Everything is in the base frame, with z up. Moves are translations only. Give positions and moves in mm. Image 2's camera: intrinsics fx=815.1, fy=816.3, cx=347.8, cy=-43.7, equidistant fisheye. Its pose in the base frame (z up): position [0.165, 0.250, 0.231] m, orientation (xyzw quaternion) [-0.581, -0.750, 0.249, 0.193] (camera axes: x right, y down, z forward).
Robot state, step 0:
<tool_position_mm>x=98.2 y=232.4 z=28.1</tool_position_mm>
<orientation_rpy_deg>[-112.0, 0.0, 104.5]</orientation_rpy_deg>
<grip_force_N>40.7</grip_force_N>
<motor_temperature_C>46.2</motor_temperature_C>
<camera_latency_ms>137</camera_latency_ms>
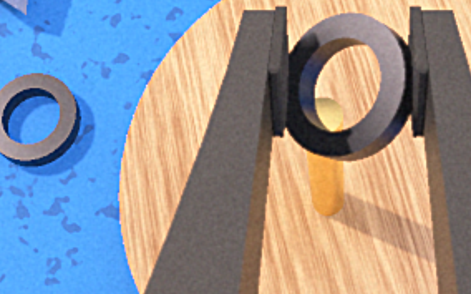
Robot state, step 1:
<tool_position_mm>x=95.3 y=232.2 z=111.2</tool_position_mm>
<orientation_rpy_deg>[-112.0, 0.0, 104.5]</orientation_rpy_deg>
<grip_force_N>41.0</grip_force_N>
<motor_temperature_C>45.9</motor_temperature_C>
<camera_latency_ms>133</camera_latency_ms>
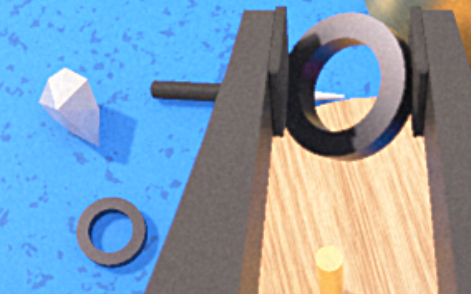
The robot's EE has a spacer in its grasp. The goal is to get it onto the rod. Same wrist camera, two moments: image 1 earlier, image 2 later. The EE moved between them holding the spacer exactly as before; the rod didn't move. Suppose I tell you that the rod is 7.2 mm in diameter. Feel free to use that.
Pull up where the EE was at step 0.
x=98.2 y=232.4 z=28.1
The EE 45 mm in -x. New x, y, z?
x=50.3 y=232.2 z=111.2
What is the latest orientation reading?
[-112.0, 0.0, 104.5]
